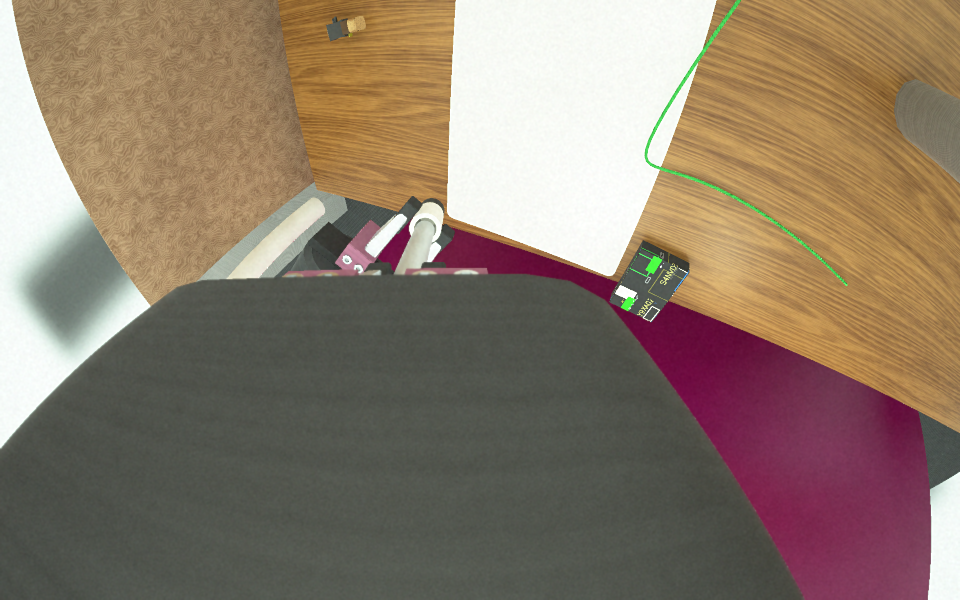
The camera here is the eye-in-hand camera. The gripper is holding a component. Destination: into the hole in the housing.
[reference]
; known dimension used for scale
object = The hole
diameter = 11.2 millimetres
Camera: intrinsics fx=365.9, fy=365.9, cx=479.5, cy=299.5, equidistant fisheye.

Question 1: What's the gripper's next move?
It's lined up and straight, so slide it straight in.
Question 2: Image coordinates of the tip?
(424, 230)
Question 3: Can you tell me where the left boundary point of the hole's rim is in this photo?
(413, 229)
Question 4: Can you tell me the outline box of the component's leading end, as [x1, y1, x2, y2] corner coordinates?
[414, 220, 434, 239]
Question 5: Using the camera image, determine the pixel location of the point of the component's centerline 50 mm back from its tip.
(412, 265)
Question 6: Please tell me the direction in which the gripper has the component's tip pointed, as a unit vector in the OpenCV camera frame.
[-0.05, -0.43, 0.90]
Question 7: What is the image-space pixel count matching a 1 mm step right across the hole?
2.0
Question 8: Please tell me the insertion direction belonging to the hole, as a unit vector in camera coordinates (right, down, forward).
[-0.06, -0.43, 0.90]
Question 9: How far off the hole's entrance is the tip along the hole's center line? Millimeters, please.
Can't tell exactly from nearly end-on: roughly 0 to 14 mm. A side view would settle it.
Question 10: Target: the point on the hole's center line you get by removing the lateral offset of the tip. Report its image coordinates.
(424, 230)
